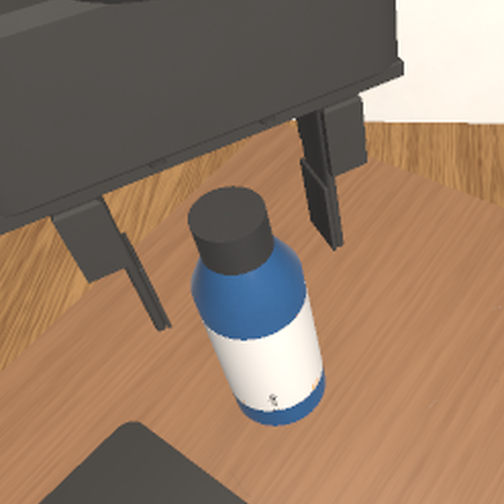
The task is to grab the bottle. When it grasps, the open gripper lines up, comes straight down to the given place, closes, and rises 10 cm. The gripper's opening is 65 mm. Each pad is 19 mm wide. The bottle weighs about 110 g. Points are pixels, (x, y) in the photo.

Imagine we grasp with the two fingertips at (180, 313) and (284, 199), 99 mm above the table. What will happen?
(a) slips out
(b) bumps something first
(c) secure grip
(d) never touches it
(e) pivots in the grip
c
